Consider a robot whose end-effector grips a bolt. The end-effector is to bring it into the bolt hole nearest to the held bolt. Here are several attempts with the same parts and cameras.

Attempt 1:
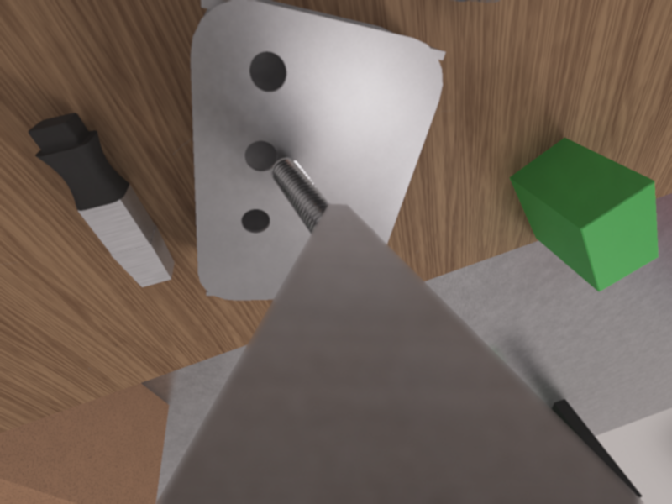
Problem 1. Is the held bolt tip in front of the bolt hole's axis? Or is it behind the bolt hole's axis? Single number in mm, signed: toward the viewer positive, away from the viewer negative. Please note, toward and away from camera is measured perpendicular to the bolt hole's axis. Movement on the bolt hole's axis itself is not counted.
-6
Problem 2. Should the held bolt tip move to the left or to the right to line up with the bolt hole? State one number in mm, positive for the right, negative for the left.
-8

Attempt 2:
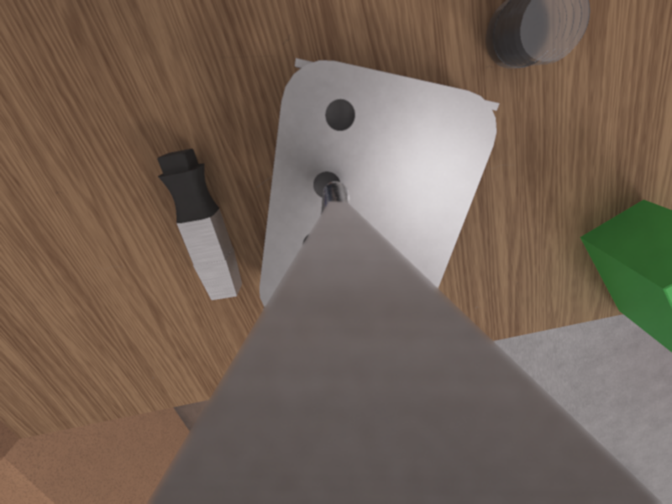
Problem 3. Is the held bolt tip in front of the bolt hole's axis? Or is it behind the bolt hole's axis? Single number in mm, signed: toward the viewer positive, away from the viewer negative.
-1
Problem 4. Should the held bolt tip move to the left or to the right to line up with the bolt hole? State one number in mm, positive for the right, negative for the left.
-4

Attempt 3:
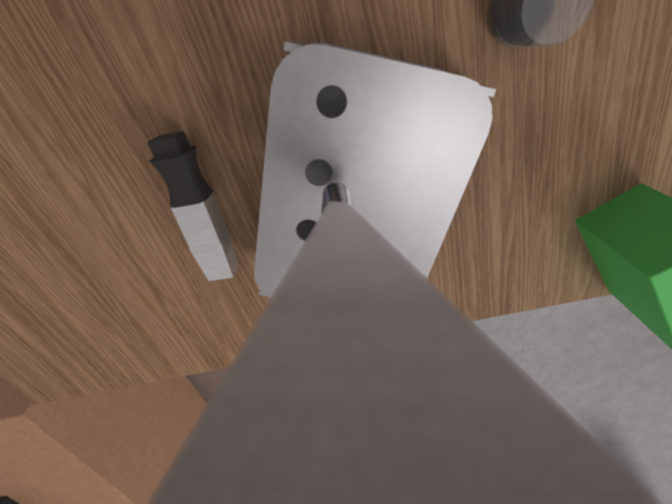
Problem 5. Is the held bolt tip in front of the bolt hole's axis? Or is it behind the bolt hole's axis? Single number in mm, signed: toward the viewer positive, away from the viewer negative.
-5
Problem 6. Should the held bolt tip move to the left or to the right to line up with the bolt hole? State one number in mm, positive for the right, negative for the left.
-8

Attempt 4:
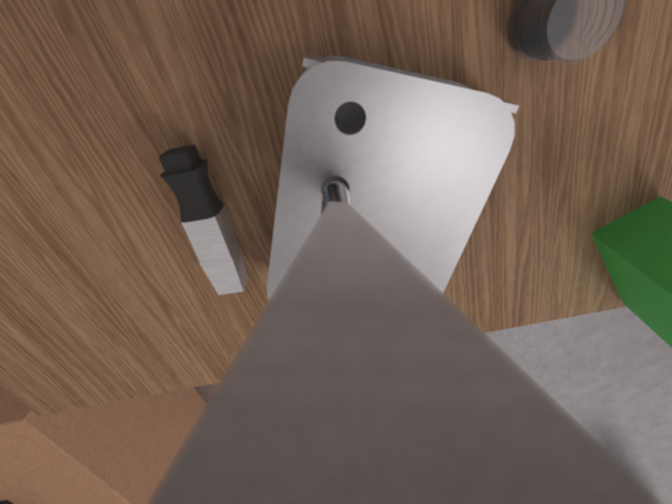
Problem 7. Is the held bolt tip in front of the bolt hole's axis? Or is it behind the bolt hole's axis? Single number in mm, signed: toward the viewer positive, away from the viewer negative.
0
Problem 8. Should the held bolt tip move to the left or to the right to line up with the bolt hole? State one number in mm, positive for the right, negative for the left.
0
